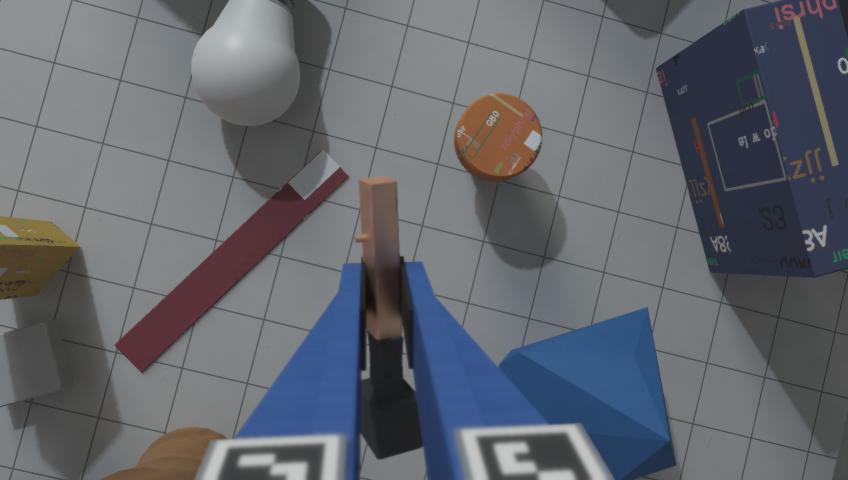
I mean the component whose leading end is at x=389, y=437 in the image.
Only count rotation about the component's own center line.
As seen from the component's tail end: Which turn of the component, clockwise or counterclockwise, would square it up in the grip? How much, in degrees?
Clockwise, 19°
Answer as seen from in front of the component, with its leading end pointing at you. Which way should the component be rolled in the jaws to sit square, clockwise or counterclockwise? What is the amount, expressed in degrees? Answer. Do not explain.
Counterclockwise, 19°
